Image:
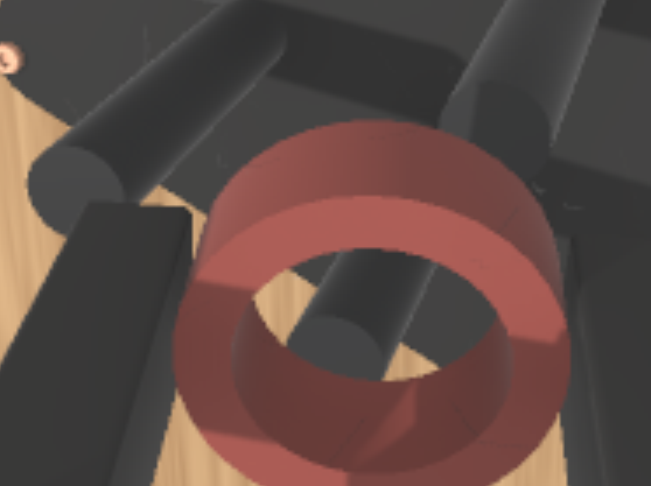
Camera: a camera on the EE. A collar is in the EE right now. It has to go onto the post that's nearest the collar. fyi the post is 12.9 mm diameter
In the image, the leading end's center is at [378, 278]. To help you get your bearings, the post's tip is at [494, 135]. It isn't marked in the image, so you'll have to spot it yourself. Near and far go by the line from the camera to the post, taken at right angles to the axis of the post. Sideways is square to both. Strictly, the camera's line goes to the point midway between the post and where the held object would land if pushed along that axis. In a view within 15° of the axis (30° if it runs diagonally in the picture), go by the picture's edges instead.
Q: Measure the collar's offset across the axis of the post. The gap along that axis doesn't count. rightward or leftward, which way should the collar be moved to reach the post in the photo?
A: rightward

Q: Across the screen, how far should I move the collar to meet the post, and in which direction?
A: 4 mm to the right

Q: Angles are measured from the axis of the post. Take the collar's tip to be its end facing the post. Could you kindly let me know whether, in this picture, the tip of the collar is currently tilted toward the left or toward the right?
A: The tip is tilted toward the left.

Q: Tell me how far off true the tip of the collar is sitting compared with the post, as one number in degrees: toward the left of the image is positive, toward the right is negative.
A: 13°

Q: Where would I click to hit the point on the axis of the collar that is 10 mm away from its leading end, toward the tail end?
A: [373, 347]

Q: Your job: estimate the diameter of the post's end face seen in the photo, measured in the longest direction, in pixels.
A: 116 px

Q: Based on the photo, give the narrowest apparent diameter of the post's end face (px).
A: 104 px

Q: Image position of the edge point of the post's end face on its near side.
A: [519, 87]

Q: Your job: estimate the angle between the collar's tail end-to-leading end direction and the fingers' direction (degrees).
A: 0 degrees

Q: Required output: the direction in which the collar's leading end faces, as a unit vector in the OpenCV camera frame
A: [0.00, -0.49, 0.87]

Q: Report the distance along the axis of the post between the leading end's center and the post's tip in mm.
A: 37 mm

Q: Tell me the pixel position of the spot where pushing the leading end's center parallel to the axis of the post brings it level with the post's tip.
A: [462, 122]
